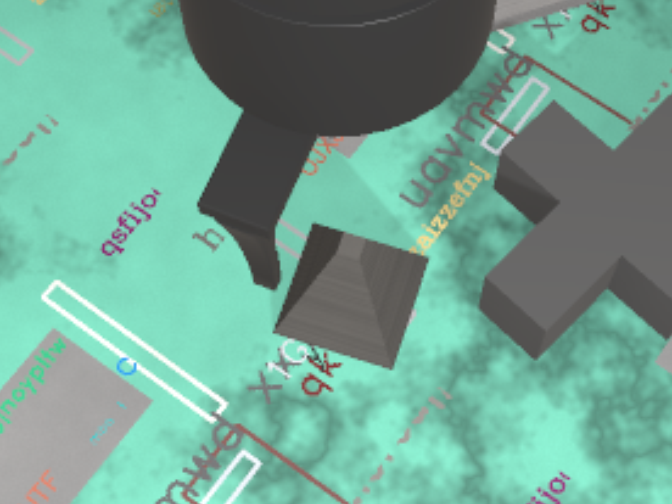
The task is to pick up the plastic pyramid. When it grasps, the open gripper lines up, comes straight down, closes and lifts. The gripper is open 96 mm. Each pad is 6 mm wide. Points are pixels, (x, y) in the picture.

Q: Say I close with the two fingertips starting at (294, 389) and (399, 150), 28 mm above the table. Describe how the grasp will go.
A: It's held firmly, and lifts cleanly.
